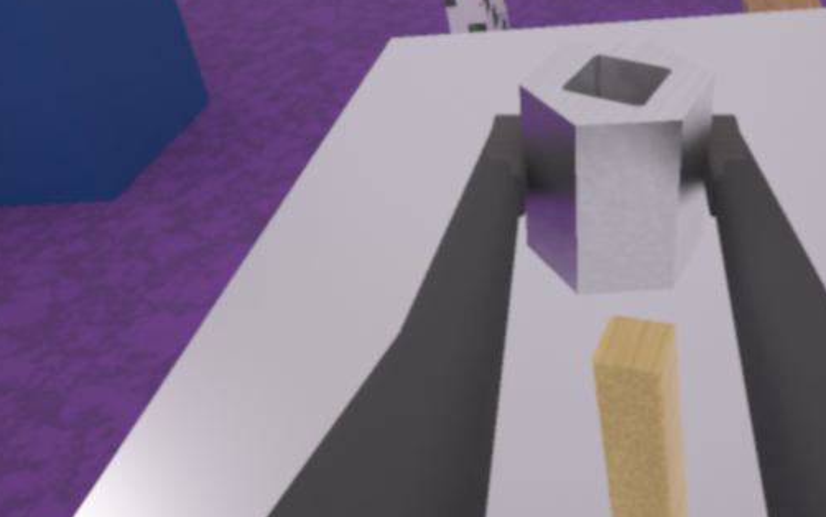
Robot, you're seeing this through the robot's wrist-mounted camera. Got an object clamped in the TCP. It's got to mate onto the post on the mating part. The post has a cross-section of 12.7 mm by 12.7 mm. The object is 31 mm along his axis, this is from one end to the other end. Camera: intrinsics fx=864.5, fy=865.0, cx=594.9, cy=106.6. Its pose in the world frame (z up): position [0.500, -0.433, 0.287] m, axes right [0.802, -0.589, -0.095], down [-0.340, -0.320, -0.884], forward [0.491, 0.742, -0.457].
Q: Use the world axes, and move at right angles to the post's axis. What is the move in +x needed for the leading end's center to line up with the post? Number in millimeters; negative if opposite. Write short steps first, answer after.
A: Move right ≈ 1.5 mm, along [0.83, -0.56, 0.00]
Move away from the camera ≈ 0.8 mm, along [0.56, 0.83, 0.00]
x: 1.5 × 0.83 + 0.8 × 0.56 = 1.7 mm
=> 1.7
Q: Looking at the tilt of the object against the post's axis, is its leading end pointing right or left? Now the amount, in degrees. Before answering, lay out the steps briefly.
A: Leading end at [615, 241]
30 mm back along its center line: [617, 82]
If it were straight, that would be at [598, 80]
The difference has a component of 18.6 px right
At about 6.63 px/mm, that's 18.6 / 6.63 = 2.8 mm
Its rear end leans asin(2.8 / 30) = 5° that way, so its leading end points left
=> Left, 5°
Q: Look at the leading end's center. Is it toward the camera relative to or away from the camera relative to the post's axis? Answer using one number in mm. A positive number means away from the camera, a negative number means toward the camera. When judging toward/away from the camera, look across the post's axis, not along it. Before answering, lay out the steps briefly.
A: Leading end at [615, 241], post at [634, 342]
Gap along the axis ≈ 23.3 mm
Pushed straight on, it lands at [626, 346]
Its miss has a component of 3.0 px toward the camera
Scale that way ≈ 3.91 px/mm
Offset = 3.0 / 3.91 = 0.8 mm
=> -0.8
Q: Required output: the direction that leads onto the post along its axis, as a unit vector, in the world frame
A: [0.00, 0.00, -1.00]
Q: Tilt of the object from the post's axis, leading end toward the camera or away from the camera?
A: Away
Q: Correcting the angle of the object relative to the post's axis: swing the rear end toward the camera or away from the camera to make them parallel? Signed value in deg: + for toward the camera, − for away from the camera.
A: -3
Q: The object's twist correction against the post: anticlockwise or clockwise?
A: The twist correction is anticlockwise.
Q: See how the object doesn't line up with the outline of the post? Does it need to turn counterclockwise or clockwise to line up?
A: counterclockwise
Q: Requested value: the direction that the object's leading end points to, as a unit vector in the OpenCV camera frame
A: [0.00, 0.87, 0.50]
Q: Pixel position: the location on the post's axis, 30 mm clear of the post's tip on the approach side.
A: [620, 204]
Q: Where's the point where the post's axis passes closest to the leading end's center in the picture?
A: [623, 237]
